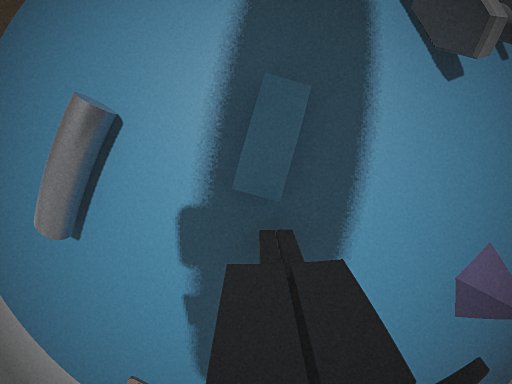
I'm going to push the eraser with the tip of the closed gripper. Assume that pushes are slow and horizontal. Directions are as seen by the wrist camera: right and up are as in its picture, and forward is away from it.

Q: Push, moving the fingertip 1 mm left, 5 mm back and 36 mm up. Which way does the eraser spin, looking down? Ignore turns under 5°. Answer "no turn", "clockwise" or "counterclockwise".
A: no turn

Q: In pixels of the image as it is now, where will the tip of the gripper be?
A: [273, 177]

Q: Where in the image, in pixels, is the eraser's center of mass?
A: [271, 136]
